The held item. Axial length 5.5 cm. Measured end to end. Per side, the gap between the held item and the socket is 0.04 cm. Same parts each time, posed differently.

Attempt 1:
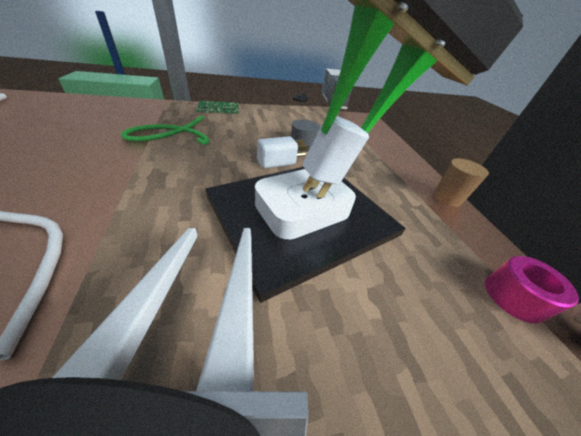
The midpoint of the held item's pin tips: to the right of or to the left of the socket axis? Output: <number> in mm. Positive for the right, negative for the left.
-0.1

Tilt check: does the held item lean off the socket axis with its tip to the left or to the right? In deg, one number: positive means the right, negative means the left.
-17

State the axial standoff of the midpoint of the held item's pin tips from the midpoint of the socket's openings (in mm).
2.8 mm

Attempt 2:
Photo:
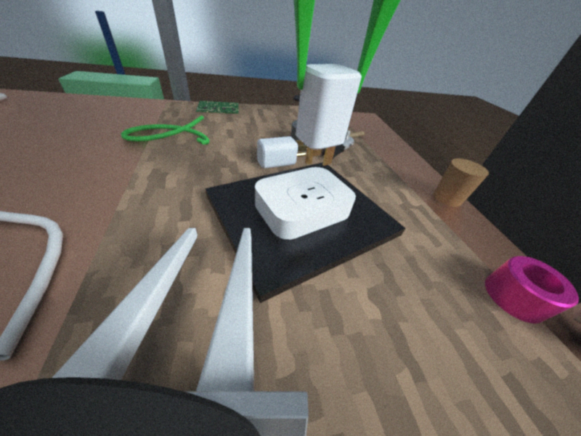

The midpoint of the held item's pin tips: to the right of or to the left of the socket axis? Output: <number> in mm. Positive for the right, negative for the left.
-1.2

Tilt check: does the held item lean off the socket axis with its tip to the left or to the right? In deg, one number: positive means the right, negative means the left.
0

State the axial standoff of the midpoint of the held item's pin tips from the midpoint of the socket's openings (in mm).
30.0 mm

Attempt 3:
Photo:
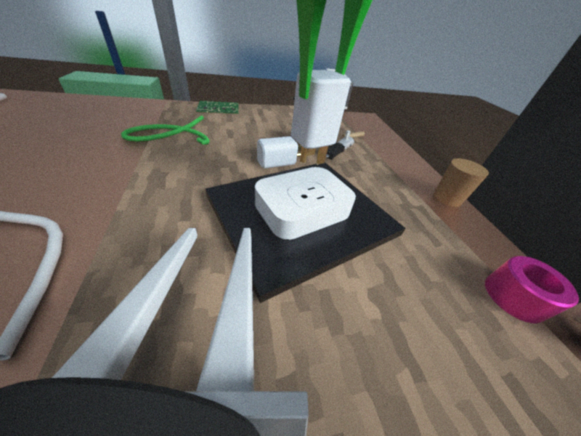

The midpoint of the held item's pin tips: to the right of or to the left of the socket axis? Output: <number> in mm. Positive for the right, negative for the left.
-5.5

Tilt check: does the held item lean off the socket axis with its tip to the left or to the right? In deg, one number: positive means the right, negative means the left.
0

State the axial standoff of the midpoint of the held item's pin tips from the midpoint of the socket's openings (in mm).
25.3 mm

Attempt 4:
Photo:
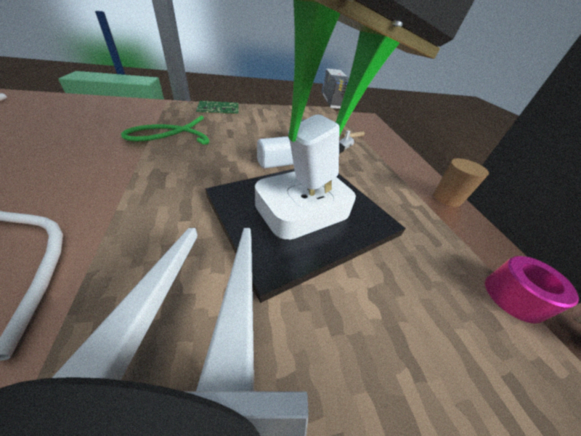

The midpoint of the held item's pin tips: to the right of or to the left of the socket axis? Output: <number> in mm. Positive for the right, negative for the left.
5.0

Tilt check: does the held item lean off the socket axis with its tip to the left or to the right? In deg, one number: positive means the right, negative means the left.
12

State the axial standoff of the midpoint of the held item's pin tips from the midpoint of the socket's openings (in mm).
2.4 mm

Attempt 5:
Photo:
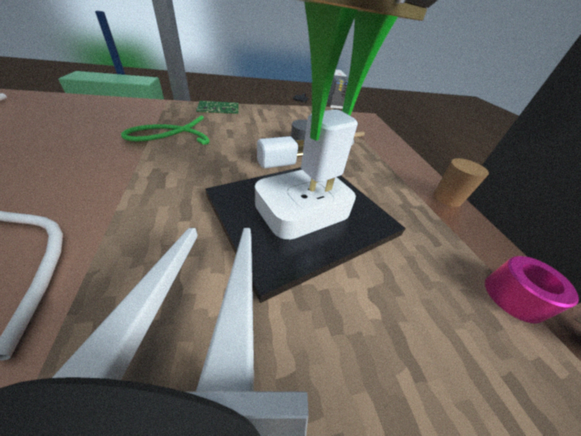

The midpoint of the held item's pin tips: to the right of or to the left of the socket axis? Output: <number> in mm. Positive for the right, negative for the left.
4.6

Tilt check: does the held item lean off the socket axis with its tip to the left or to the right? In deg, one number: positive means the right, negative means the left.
0

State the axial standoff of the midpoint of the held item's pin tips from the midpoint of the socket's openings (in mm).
4.5 mm

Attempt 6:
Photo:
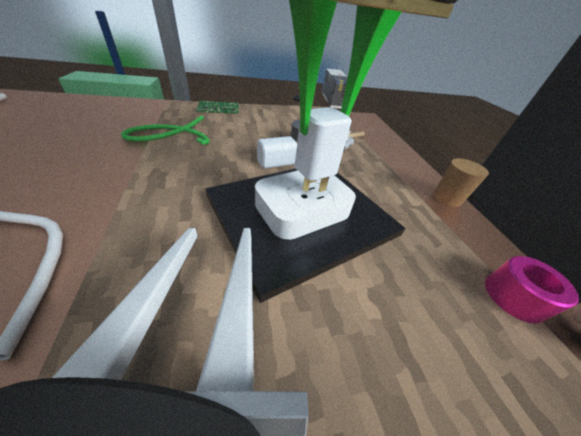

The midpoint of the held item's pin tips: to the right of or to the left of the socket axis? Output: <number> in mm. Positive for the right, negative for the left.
0.0

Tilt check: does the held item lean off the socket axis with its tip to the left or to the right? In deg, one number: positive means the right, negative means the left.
0

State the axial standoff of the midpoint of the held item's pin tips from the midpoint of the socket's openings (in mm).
6.2 mm

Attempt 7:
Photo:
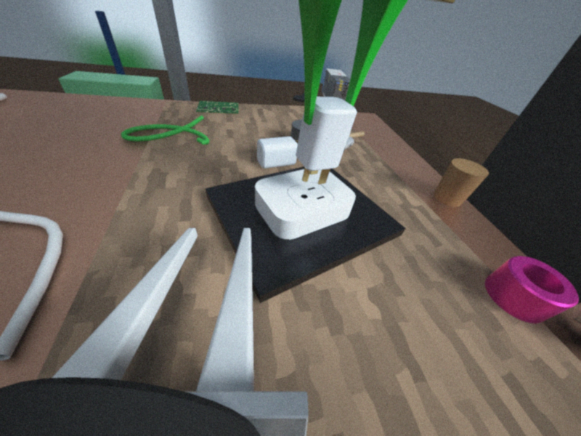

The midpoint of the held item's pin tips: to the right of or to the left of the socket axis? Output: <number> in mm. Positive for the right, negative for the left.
-1.4

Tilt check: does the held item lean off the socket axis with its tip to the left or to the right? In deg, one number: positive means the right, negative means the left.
-3

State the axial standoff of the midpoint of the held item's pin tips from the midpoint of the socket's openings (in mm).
12.5 mm

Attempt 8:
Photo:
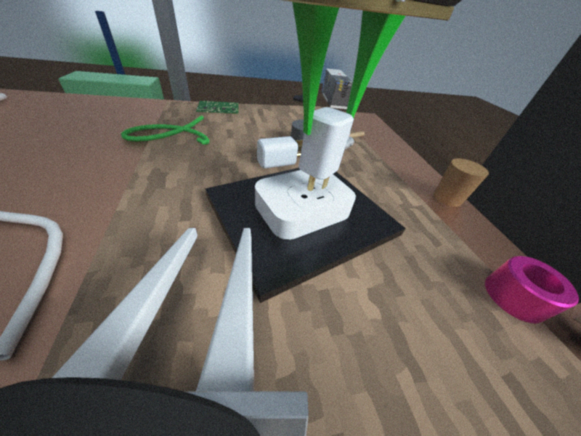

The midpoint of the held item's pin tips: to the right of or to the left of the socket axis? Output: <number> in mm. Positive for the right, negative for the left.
1.4

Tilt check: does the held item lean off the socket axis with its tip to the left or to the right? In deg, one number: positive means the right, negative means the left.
-2

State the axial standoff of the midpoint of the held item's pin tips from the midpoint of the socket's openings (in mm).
4.7 mm
